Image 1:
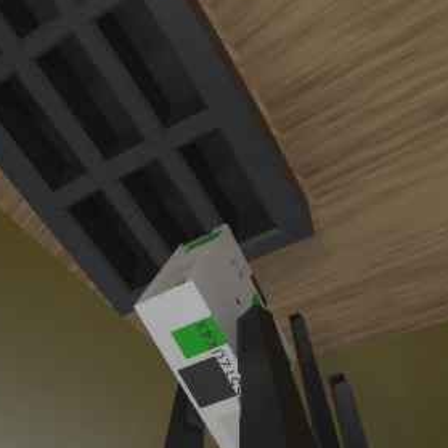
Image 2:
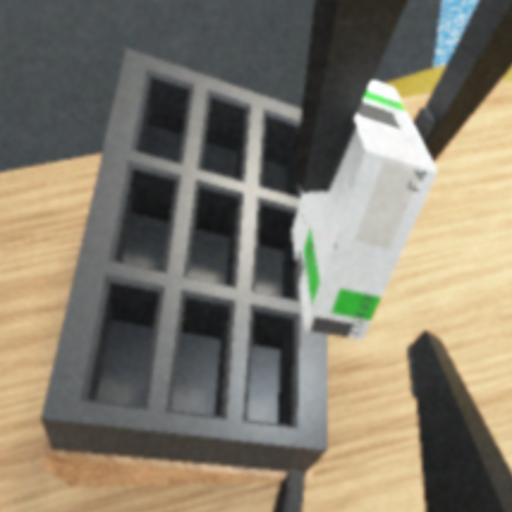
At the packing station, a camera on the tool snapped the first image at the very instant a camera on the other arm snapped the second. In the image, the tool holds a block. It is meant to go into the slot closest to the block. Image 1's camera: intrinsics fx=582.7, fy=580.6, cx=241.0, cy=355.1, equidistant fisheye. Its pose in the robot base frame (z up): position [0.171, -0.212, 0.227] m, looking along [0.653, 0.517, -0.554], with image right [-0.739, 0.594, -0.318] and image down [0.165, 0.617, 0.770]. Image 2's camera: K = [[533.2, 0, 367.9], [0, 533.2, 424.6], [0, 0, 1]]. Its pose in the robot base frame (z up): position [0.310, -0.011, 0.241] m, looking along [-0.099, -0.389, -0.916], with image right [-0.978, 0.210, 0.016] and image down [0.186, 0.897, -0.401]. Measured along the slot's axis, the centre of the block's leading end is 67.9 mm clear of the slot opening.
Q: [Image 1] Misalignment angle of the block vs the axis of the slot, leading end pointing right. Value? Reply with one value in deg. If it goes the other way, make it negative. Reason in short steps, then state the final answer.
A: Leading end at (239,300)
50 mm back along its center line: (212,375)
If it were straight, that would be at (240,413)
The difference has a component of 28.1 px left
At about 3.68 px/mm, that's 28.1 / 3.68 = 7.6 mm
Its tail end leans asin(7.6 / 50) = 9° that way, so its leading end points right
Answer: 9
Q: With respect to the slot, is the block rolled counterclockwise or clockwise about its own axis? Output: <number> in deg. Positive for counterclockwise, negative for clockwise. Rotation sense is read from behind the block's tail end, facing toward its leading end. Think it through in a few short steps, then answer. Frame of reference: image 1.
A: Across its leading end, its midline runs from (203,233) to (272,363)
Matched to the slot, that would run from (204,233) to (271,363)
So it's rolled about 1° counterclockwise
Answer: 1
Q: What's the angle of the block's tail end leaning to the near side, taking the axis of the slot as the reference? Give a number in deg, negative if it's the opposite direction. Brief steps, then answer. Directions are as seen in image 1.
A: If it were straight, the block would be seen about 39° from end-on
It's seen about 25° from end-on
Its tail end leans 39 - 25 = 14° to the near side, so its leading end points to the far side
Answer: 14
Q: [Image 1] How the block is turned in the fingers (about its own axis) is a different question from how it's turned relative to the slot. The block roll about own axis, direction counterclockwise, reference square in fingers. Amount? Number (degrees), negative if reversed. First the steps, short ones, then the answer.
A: Across its leading end, its midline runs from (203,233) to (272,363)
Square in the fingers, that would run from (177,253) to (297,346)
So it's rolled about 25° clockwise
Answer: -25
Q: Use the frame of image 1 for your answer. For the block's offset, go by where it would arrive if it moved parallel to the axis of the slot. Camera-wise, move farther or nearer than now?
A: Nearer
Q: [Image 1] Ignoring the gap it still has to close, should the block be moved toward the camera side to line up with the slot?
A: Yes
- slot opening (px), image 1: (228,192)
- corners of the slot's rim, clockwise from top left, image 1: (177,151), (218,131), (275,230), (237,246)
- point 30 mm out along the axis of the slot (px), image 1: (228,228)
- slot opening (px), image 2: (273,364)
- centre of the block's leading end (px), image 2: (324,282)
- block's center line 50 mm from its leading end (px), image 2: (380,120)
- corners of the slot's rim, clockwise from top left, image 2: (254,308), (296,316), (293,424), (248,418)
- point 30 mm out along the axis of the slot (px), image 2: (291,326)
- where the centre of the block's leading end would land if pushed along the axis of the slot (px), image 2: (274,378)
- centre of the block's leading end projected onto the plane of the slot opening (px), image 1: (237,203)
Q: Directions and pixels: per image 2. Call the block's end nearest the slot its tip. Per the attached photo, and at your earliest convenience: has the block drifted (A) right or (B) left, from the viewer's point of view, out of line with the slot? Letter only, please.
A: A
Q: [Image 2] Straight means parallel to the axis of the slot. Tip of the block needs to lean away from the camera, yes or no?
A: Yes
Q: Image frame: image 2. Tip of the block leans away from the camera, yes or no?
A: No
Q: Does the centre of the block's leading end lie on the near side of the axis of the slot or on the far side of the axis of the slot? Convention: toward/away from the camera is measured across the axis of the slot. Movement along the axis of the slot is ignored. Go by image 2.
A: near side
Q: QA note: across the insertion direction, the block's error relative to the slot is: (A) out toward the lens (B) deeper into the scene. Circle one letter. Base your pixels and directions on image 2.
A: A
